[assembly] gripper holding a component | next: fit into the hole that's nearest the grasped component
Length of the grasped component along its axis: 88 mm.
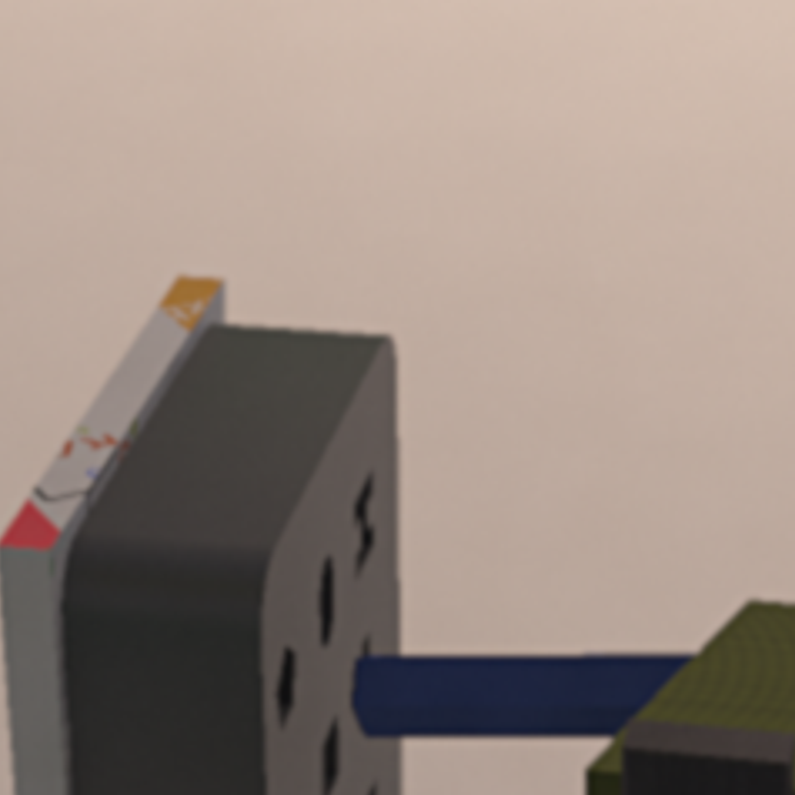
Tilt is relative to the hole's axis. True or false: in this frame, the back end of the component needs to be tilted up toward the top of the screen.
False
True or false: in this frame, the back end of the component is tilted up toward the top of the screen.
True
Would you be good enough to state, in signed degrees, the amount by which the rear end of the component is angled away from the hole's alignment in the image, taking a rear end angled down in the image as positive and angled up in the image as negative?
-5°
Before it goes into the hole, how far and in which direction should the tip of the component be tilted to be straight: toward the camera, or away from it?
5° toward the camera
